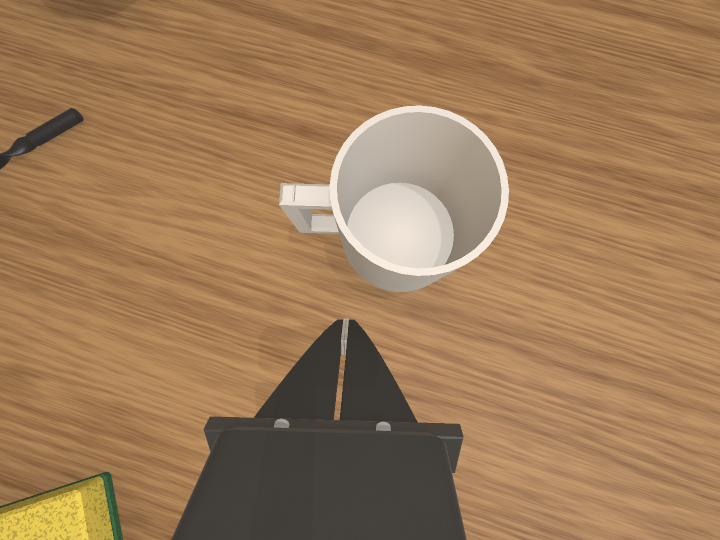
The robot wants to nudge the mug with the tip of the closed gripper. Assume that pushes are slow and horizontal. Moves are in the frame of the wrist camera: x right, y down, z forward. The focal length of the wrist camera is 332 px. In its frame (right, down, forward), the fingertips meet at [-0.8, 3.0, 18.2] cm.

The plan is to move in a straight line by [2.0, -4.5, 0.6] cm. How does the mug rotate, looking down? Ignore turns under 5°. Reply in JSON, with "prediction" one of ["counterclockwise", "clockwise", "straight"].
{"prediction": "straight"}

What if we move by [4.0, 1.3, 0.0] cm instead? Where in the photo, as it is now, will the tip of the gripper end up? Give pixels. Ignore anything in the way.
[419, 347]

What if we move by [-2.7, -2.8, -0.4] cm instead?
[296, 273]
